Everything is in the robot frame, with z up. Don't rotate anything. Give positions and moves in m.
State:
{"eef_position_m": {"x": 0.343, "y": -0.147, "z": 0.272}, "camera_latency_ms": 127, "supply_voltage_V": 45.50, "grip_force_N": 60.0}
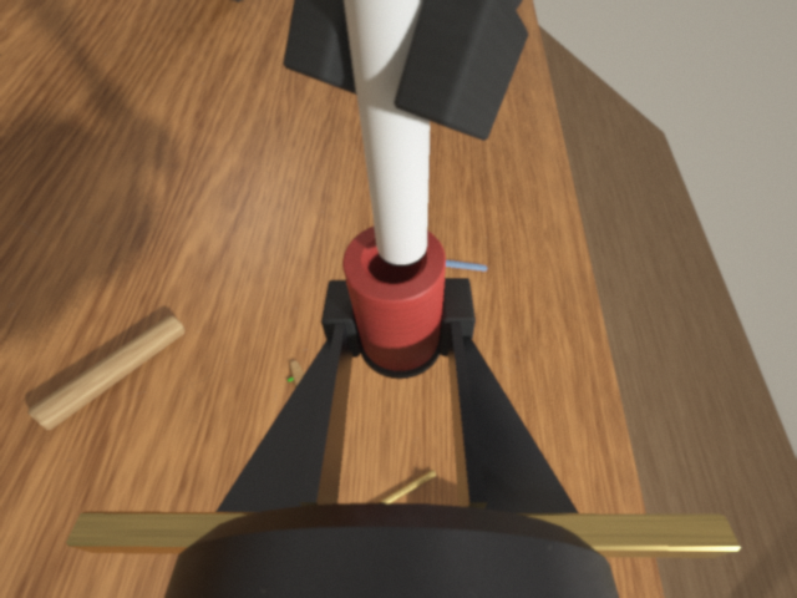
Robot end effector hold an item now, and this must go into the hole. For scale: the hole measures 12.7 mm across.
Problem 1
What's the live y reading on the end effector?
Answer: -0.147 m
